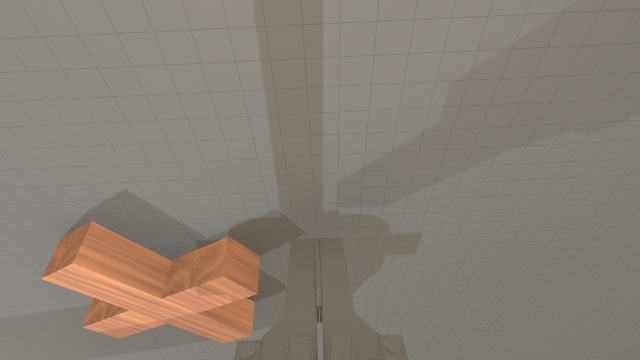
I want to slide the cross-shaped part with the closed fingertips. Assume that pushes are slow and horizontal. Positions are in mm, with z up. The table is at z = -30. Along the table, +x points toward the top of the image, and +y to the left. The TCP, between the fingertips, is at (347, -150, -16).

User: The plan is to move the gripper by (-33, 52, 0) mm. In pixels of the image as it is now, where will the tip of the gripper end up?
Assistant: (199, 291)

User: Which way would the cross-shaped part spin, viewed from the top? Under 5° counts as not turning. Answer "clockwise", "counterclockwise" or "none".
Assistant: none

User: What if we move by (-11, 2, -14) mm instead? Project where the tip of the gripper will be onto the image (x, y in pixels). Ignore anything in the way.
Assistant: (312, 233)

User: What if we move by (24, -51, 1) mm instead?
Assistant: (471, 210)
